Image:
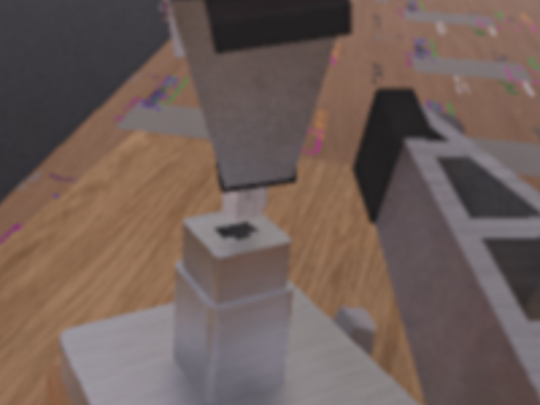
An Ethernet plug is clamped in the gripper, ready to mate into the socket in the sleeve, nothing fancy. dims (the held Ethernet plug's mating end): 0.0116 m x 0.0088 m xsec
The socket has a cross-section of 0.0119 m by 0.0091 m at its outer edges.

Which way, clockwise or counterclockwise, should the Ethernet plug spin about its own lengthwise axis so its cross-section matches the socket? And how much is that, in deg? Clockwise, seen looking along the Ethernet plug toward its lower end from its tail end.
Can't tell exactly from this view: probably between 20 deg clockwise and 13 deg counterclockwise. A closer look or another angle would help.
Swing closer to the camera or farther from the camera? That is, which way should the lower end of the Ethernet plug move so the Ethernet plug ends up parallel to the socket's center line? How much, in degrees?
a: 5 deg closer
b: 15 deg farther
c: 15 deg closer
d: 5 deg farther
c
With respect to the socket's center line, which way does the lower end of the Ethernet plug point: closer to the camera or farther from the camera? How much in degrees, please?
farther, 15 deg
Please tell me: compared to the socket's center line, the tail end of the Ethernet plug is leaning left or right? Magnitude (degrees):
right, 1 deg
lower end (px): (244, 207)
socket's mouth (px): (236, 229)
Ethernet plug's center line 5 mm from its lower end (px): (245, 195)
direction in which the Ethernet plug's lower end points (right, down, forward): [-0.01, 0.79, 0.61]
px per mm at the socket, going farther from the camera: 1.6
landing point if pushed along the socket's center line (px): (242, 228)
